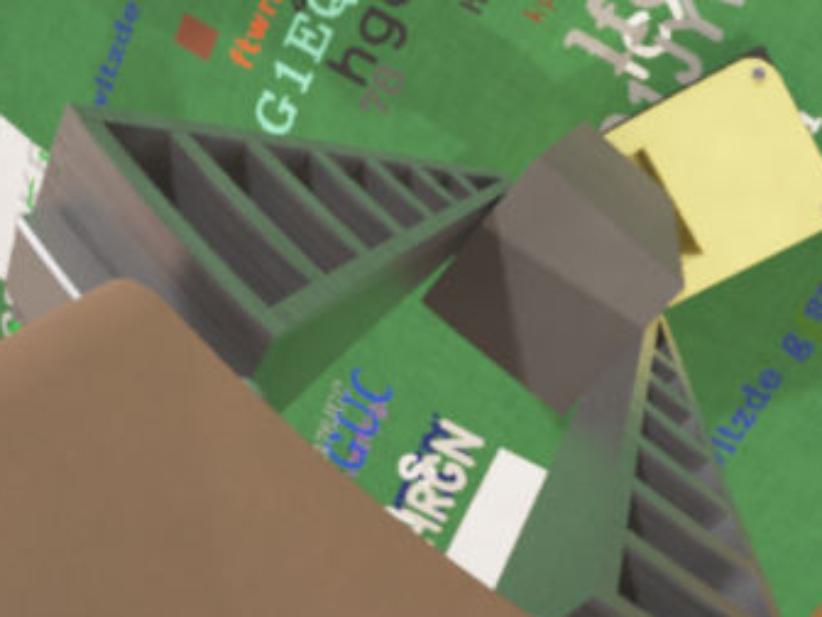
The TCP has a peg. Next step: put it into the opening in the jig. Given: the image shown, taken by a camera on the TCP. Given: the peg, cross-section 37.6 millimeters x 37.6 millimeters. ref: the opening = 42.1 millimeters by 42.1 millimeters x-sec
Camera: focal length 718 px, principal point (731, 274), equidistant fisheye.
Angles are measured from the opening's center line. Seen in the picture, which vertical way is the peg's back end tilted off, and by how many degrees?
Up, 2°
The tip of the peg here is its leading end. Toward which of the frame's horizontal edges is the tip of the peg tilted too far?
Toward the bottom edge
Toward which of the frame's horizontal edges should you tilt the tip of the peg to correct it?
Toward the top edge
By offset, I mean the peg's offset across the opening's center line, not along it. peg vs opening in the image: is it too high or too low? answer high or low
high
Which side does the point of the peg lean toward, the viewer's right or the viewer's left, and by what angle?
The viewer's left, 7°
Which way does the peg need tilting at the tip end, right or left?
Right
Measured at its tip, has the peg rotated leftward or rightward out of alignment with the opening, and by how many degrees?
Leftward, 7°
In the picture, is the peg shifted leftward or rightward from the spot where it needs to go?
It's shifted leftward.
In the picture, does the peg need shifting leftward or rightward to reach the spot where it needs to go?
It needs shifting rightward.
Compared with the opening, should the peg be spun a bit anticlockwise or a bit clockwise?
clockwise
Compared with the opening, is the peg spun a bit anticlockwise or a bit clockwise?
anticlockwise
